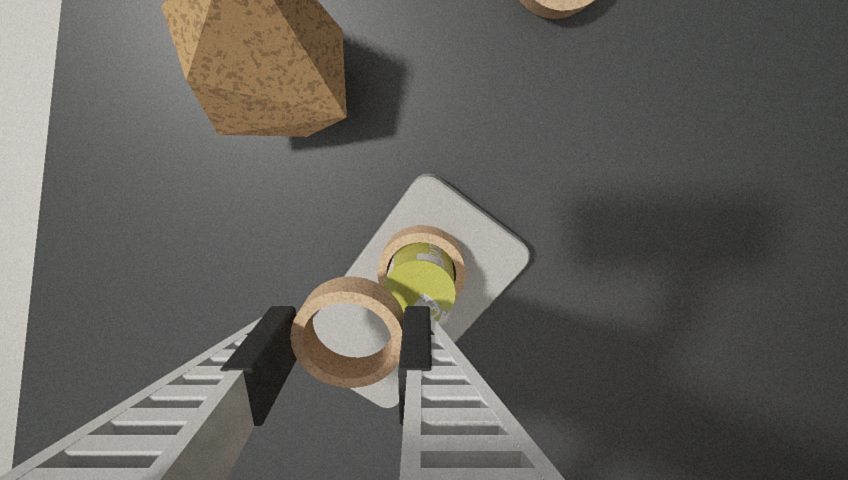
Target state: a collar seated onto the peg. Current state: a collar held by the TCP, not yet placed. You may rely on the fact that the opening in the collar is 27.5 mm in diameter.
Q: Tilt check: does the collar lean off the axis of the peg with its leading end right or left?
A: left

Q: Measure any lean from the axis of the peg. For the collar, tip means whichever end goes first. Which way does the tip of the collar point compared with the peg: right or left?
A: Left

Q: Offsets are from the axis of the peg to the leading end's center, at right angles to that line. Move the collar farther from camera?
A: No

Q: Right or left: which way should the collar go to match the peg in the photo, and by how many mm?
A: Right, 18.9 mm
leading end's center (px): (353, 323)
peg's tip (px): (419, 294)
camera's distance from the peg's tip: 12.5 cm
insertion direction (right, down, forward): [0.04, -0.33, 0.94]
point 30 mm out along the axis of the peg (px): (413, 346)
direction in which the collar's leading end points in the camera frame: [0.00, -0.33, 0.94]
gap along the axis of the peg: 0.85 cm
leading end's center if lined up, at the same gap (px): (417, 306)
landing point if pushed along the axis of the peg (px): (359, 310)
